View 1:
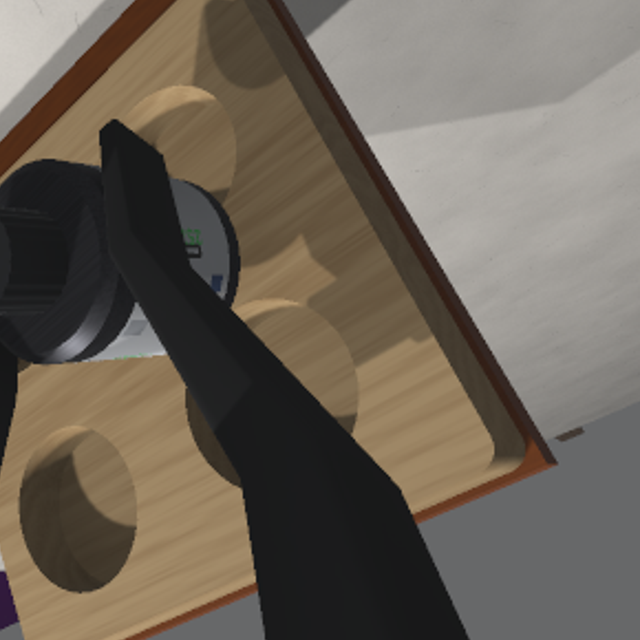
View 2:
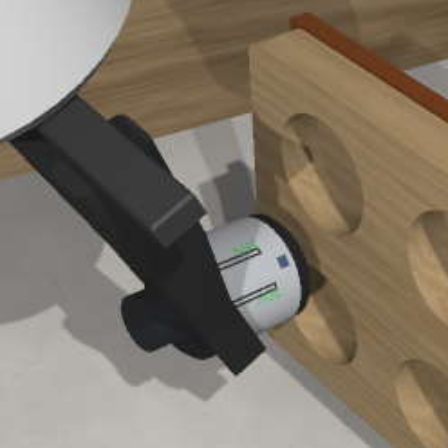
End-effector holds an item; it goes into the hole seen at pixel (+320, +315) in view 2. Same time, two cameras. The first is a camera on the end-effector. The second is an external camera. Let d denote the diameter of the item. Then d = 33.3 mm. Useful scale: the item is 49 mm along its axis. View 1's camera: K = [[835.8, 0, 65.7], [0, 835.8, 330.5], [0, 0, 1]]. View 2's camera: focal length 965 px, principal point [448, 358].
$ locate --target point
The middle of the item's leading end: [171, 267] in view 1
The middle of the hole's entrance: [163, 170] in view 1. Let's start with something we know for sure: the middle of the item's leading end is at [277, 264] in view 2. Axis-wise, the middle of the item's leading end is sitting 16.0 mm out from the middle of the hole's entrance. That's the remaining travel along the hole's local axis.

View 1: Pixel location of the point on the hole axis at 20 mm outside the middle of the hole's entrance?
[103, 146]

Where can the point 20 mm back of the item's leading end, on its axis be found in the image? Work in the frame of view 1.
[102, 264]

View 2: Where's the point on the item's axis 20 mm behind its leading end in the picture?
[224, 287]

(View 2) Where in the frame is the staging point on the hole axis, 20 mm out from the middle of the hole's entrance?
[272, 341]

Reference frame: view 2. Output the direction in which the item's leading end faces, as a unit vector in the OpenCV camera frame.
[0.65, -0.40, 0.65]

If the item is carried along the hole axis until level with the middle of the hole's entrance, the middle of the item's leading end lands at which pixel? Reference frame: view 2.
[318, 243]

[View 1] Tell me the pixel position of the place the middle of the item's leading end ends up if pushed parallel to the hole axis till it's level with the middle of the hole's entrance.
[218, 279]

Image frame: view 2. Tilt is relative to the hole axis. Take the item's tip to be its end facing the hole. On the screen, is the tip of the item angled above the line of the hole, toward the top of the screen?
No

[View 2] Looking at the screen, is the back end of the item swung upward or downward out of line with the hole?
upward

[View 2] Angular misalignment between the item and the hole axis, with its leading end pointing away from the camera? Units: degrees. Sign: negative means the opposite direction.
7.6

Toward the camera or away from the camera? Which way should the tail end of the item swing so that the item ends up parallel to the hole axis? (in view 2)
Away

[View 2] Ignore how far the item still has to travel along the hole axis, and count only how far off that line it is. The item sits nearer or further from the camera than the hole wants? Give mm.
Nearer, 21.9 mm.

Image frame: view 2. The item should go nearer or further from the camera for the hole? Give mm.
Further, 21.9 mm.

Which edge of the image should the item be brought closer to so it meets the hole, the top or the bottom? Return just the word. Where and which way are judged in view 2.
bottom

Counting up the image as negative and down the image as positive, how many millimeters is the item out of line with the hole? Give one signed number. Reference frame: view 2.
-20.6 mm
